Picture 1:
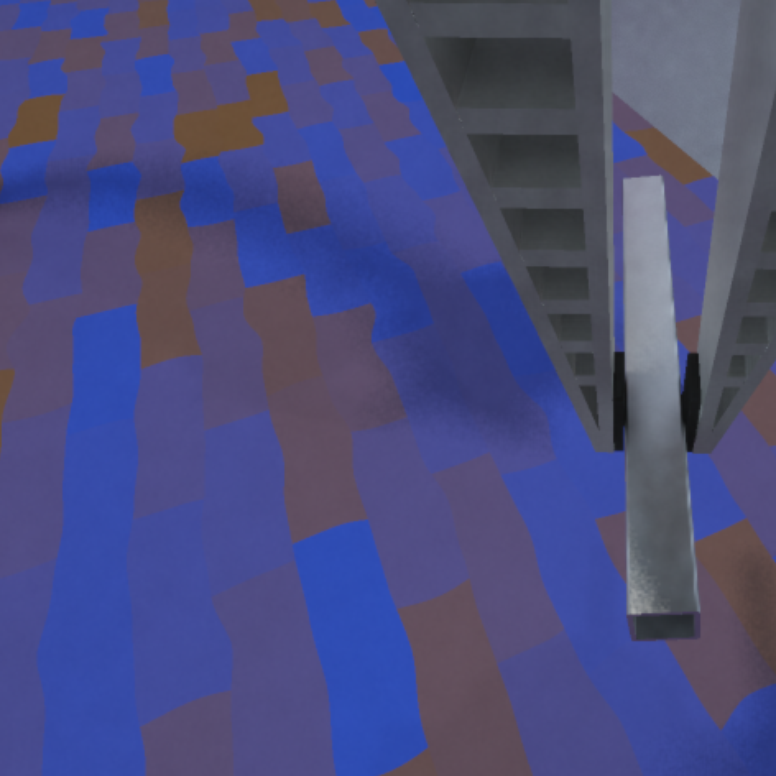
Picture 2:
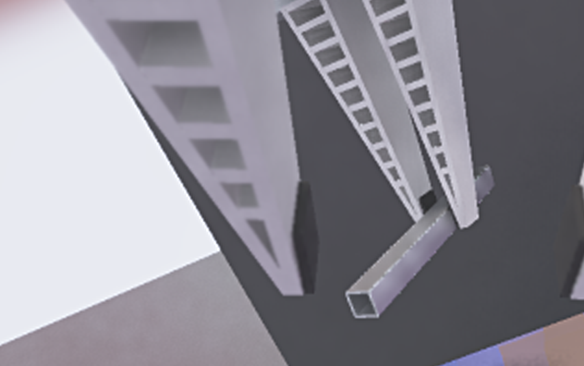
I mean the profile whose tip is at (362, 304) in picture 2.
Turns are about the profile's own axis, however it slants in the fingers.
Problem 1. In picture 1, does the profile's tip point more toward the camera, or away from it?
Away
